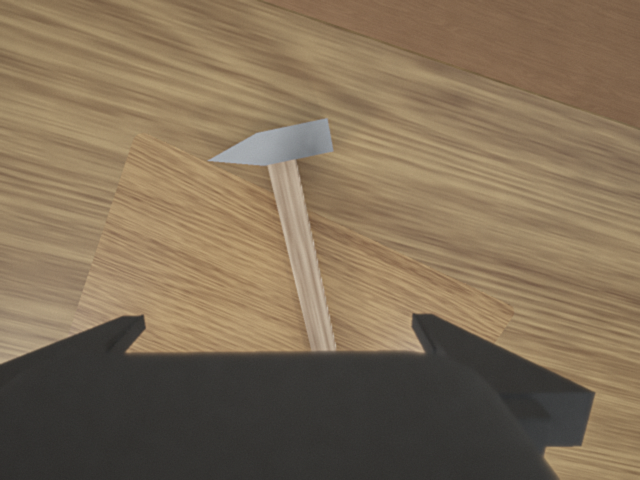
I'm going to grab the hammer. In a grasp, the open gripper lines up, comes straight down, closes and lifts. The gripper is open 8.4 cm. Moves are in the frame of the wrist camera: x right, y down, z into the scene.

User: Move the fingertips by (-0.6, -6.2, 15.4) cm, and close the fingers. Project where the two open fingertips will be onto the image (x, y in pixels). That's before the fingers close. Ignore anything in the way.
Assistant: (239, 191) and (350, 191)

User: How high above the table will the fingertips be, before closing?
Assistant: 0.9 cm

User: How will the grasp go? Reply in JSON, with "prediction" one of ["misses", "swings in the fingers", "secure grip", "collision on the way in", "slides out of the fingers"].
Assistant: {"prediction": "secure grip"}
